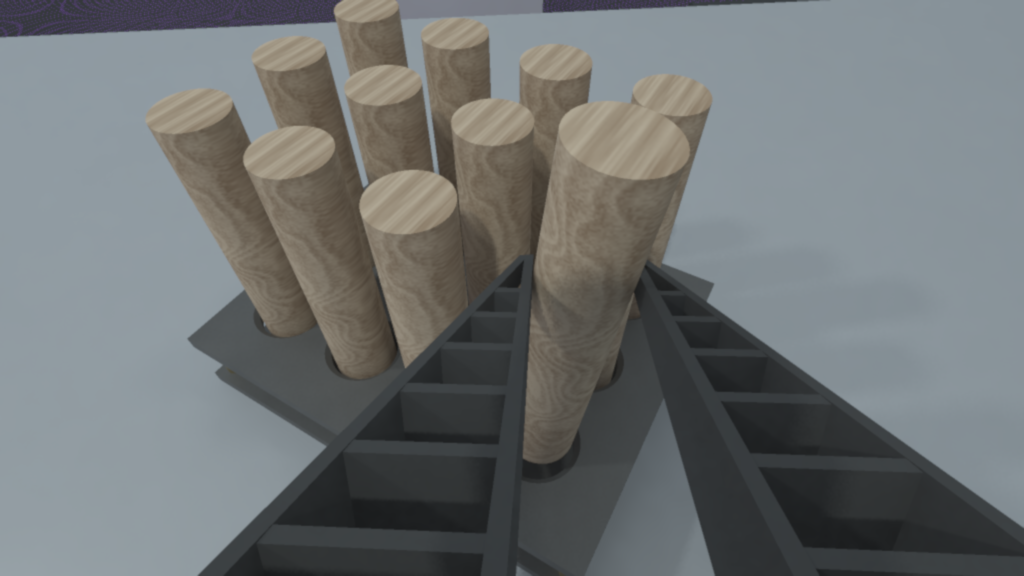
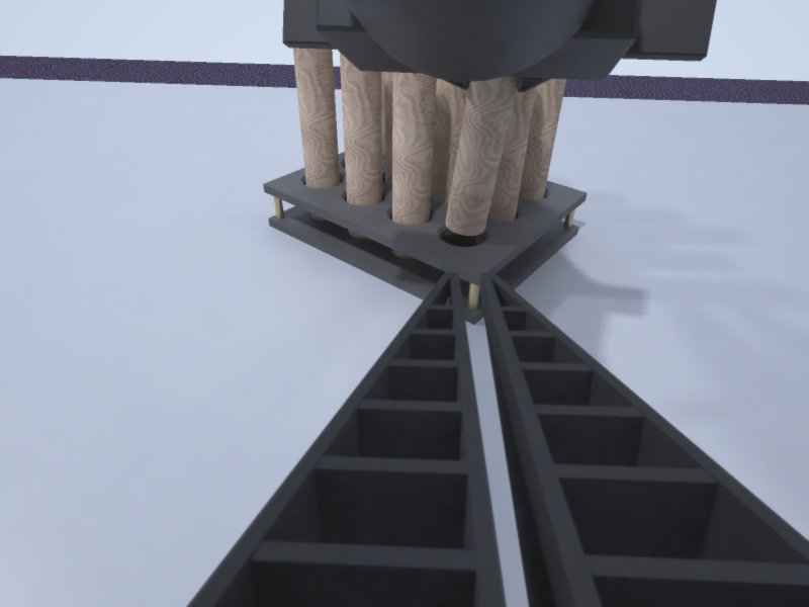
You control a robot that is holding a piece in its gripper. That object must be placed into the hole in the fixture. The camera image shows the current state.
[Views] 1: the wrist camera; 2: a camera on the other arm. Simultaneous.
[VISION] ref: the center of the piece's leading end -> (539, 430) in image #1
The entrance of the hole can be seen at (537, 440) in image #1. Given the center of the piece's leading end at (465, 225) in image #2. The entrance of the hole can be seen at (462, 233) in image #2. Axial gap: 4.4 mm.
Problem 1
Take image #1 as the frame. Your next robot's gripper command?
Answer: Swing the piece's back end 5.0° left, pivoting on its lower end. Move the piece 1.2 mm to the near side. Then slide it straight in.
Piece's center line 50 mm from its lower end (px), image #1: (566, 339)
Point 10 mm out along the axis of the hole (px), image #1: (538, 426)
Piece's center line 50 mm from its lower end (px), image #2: (483, 131)
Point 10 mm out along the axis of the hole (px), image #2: (464, 216)
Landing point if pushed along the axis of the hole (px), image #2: (464, 232)
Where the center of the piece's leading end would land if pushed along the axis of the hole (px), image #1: (539, 436)

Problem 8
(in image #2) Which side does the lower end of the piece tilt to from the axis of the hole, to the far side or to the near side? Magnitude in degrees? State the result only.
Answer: Far side, 0.2°
